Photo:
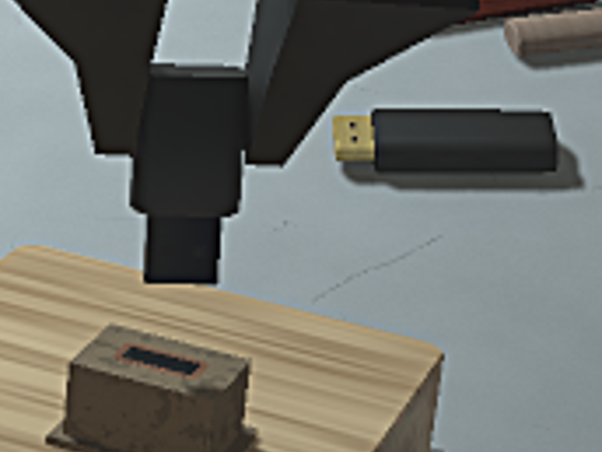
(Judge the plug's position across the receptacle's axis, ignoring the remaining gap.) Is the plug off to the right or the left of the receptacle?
It's off to the right.
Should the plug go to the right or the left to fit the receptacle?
It should go to the left.
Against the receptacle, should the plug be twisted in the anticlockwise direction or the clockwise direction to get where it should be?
clockwise
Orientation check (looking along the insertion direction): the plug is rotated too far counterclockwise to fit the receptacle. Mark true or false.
True
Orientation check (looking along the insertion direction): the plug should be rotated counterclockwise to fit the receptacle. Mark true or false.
False
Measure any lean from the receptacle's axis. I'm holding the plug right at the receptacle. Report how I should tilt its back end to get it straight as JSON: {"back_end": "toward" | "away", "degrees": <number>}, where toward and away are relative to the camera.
{"back_end": "toward", "degrees": 4}
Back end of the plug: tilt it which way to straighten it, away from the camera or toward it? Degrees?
Toward the camera, 4°
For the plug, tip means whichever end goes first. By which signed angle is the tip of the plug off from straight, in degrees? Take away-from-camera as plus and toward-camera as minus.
-4°
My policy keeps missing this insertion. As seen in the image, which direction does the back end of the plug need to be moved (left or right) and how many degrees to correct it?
Right, 2 degrees
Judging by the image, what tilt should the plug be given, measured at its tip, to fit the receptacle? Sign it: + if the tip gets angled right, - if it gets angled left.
-2°
